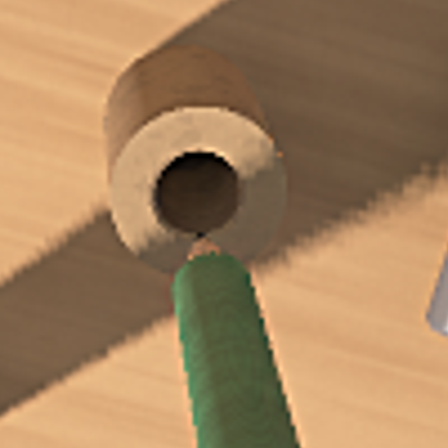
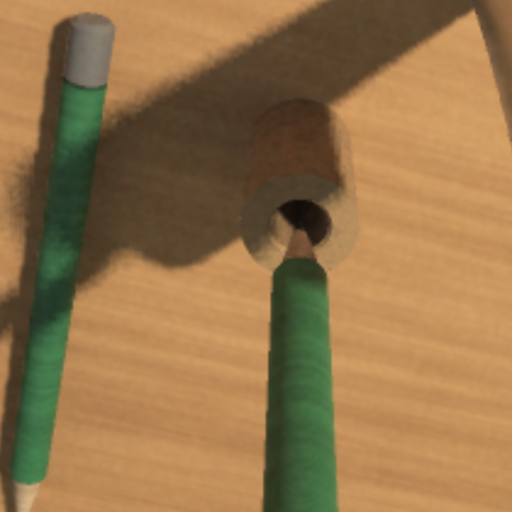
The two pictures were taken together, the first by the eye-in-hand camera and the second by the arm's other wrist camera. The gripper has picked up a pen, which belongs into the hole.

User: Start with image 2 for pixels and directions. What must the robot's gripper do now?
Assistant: Shift the pen 3.3 mm farther from the camera. Then guide it straight in.
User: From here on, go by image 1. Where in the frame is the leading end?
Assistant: (200, 236)
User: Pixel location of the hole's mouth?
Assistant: (198, 194)
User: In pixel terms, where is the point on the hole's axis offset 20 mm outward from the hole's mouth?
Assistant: (212, 252)
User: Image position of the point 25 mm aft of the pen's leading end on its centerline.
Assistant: (218, 317)
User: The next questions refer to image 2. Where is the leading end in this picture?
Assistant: (299, 223)
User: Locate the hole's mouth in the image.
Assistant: (299, 226)
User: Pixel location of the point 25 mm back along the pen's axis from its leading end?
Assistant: (299, 310)
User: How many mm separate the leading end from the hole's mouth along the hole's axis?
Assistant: 4.7 mm
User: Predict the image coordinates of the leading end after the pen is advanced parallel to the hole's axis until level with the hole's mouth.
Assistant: (299, 209)
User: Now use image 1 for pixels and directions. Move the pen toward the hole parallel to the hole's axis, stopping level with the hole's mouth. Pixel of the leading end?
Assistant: (197, 223)
